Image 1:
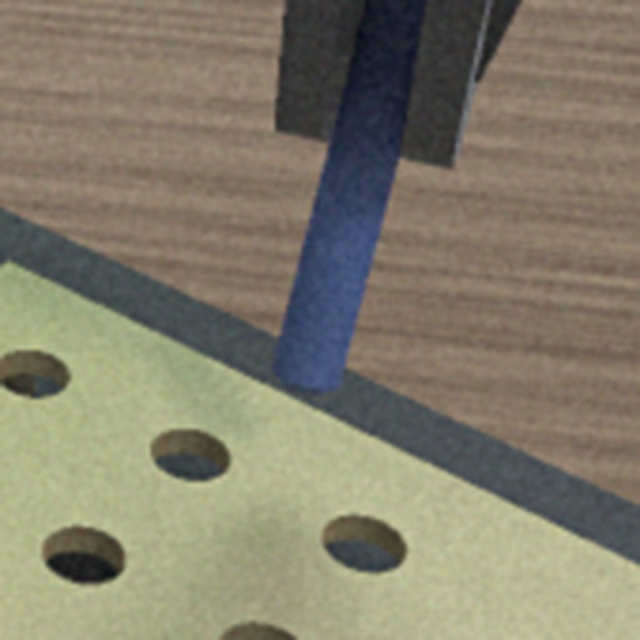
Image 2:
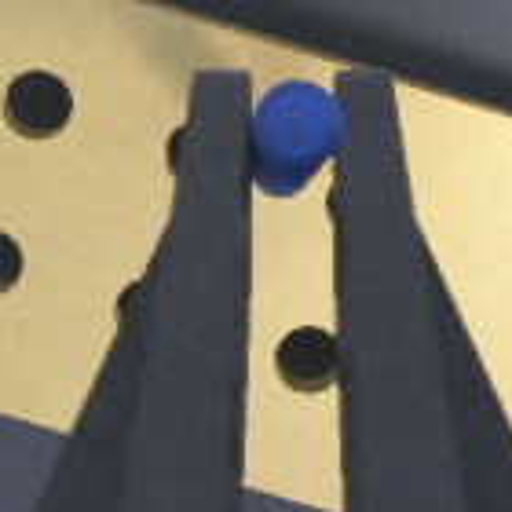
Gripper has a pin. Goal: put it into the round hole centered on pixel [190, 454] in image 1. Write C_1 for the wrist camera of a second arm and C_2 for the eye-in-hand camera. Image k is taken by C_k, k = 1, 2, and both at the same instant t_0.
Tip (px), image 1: (302, 386)

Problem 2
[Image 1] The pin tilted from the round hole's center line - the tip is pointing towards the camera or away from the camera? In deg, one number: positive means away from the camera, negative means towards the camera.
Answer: -23

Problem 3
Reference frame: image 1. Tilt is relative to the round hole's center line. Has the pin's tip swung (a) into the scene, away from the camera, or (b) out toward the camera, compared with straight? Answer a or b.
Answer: b
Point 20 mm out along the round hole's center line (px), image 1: (217, 293)
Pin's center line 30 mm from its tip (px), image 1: (381, 83)
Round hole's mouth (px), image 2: (199, 154)
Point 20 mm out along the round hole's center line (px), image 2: (188, 225)
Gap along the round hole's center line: 10 mm
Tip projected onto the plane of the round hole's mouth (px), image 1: (286, 465)
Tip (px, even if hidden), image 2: (280, 166)
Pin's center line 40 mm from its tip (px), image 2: (294, 134)

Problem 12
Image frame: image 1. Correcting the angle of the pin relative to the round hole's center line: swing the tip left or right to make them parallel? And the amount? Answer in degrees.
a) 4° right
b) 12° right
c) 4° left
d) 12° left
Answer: a

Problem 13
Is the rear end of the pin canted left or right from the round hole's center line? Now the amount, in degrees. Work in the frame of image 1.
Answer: Right, 4°
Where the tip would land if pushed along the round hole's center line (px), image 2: (280, 134)

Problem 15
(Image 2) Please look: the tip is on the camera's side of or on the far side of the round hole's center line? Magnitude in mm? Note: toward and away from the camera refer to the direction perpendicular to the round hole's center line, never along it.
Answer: Camera's side, 3 mm
